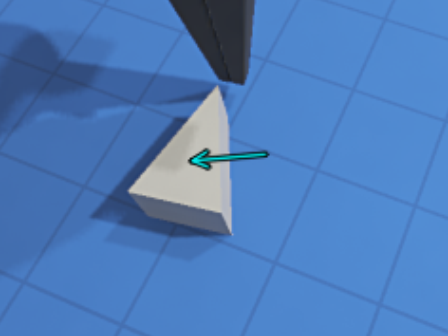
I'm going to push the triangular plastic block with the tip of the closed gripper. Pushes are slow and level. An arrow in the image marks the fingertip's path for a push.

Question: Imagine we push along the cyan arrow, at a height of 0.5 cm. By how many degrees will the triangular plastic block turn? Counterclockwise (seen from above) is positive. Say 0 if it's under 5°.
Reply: 50
